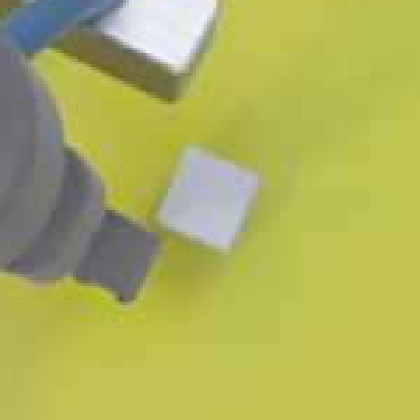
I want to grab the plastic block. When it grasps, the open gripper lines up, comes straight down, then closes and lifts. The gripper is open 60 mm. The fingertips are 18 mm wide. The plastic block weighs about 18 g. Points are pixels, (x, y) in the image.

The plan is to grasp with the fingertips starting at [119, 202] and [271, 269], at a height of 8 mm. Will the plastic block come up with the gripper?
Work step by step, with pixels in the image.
Way in: clear.
The fingers overlap it by 18 mm from their tips.
Width at the pads: 26 mm
Once gripped, the pads press on it head-on.
Weight: about 18 g
Center of mass: [210, 201], 12 mm horizontally from the middle of where it's gripped
The pads can hold that.
Answer: Yes.
